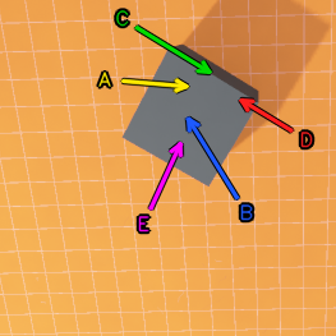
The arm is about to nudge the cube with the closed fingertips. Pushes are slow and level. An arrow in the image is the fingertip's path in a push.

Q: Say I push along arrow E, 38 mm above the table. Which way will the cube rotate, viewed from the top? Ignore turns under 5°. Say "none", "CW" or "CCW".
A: none
